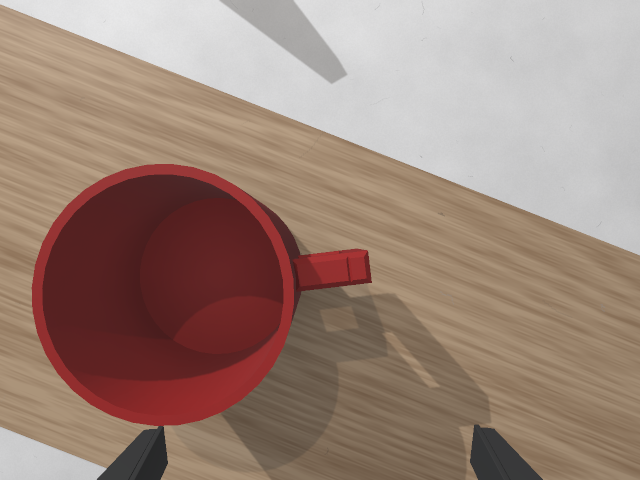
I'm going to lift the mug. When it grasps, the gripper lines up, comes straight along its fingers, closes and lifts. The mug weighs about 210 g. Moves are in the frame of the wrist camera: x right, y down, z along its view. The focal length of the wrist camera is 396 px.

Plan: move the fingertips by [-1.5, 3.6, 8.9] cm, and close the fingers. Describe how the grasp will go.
The fingers miss it, and close on air.

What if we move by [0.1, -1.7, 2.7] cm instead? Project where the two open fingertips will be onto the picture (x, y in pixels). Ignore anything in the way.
[208, 332] and [438, 331]

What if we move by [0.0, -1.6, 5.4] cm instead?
[226, 316] and [412, 315]

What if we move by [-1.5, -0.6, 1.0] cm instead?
[117, 397] and [390, 396]
